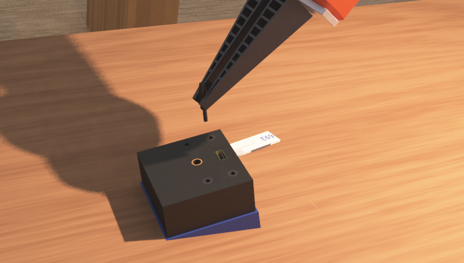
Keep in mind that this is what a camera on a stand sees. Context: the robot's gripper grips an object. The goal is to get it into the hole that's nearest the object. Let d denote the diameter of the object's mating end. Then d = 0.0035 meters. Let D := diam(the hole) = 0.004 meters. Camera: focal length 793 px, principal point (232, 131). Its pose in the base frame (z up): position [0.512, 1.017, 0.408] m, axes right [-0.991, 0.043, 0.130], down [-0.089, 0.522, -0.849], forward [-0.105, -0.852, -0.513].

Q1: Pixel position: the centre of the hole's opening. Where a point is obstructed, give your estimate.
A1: (210, 137)
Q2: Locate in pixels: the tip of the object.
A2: (205, 121)
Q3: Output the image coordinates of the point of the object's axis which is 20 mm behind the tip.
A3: (203, 101)
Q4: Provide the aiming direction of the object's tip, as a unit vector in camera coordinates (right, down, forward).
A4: [0.07, 0.80, 0.59]
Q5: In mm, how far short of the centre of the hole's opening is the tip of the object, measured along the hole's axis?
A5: 18.7 mm
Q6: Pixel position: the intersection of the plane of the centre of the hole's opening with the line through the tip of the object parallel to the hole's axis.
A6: (207, 138)
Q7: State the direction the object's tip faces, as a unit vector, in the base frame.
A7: [-0.20, -0.08, -0.98]
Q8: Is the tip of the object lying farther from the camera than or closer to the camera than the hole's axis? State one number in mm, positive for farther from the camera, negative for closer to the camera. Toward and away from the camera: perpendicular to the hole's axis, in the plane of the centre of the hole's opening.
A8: -1.0
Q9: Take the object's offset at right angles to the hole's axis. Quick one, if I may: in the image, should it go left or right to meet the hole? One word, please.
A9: right
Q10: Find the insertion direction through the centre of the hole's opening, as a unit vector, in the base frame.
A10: [-0.21, -0.07, -0.98]
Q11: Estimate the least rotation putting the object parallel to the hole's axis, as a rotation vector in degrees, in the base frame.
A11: [1, 1, 0]
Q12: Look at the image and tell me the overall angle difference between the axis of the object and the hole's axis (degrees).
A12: 1
